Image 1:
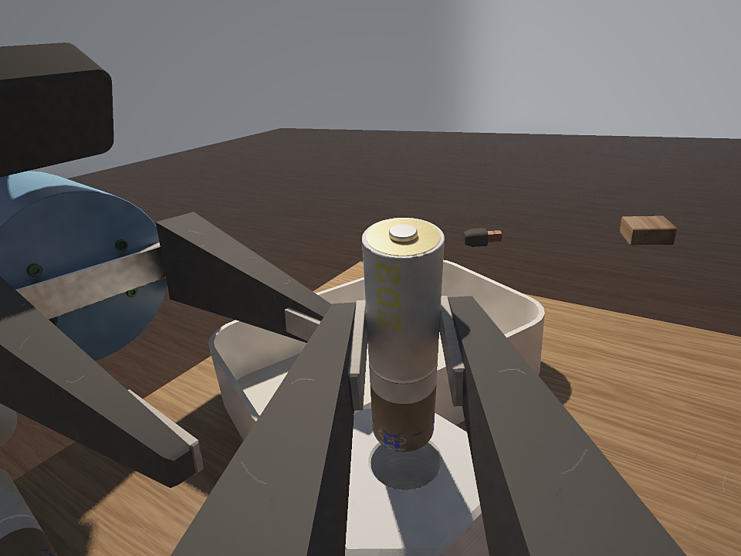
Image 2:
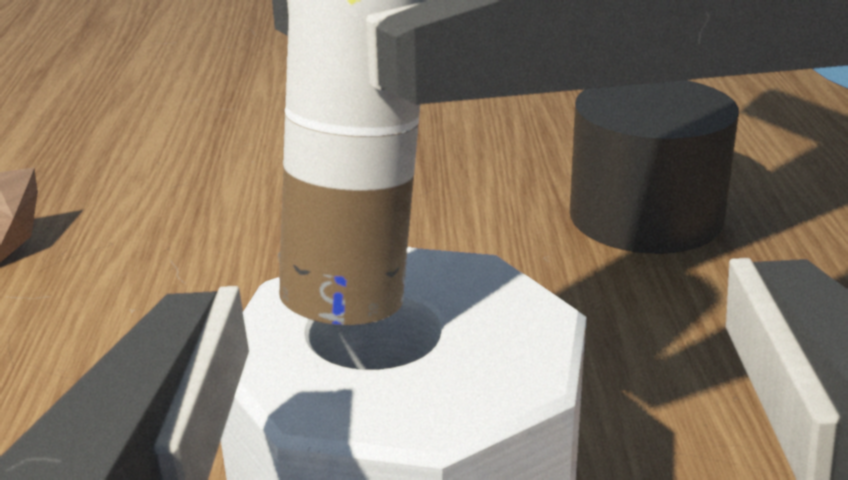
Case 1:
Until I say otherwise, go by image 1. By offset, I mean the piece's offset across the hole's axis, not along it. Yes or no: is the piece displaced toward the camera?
No
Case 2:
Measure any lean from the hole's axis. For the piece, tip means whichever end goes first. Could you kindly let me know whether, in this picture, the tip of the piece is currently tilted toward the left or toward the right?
The tip is tilted toward the left.
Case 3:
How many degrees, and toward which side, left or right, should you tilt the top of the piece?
2 degrees, left
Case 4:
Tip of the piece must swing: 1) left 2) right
2
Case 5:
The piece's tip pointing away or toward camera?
away
